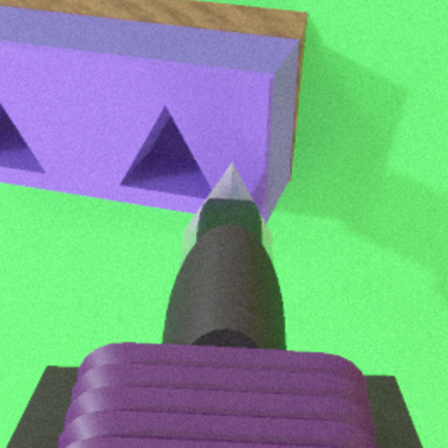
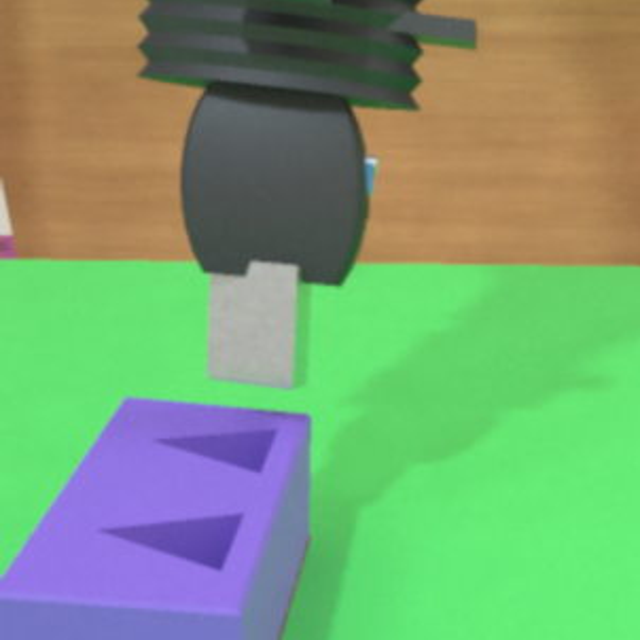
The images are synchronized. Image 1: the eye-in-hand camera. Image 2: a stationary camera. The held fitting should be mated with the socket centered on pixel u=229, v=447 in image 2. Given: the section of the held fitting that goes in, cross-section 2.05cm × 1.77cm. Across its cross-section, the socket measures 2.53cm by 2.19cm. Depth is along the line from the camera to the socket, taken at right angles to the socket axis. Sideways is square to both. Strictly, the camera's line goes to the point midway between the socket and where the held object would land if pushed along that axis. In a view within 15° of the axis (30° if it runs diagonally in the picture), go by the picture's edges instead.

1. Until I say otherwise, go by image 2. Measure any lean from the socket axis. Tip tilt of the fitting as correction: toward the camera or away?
As correction, the tip should be tilted 15° away from the camera.
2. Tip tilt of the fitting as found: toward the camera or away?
As found, the tip is tilted 15° toward the camera.
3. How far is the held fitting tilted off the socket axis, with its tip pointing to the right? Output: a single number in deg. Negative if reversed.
-2
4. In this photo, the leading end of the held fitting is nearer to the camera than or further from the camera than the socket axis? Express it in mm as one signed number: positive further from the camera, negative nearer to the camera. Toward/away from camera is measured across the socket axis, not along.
+17
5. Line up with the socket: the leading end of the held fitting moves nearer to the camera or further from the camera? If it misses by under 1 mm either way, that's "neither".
Nearer
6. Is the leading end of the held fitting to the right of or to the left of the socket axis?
Right
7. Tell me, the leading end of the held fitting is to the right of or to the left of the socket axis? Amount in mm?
Right, 7 mm
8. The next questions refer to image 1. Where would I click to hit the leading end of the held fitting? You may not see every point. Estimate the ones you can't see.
(229, 208)
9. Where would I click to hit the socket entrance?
(167, 165)
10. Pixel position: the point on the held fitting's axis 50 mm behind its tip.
(223, 343)
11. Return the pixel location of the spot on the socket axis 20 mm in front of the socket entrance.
(135, 202)
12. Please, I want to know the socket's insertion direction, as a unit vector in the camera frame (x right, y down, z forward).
[0.26, -0.57, 0.78]
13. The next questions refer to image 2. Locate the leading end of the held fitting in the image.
(268, 385)
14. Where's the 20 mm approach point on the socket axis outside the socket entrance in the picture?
(229, 342)
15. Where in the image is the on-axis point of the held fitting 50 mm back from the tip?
(279, 117)
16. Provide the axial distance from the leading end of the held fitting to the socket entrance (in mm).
7 mm
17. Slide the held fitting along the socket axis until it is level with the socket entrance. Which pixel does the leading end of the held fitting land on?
(268, 419)
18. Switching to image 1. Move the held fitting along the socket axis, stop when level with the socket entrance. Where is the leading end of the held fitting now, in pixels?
(238, 194)
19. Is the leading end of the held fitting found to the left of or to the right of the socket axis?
Right
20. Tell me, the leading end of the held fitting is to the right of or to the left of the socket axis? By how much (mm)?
Right, 17 mm
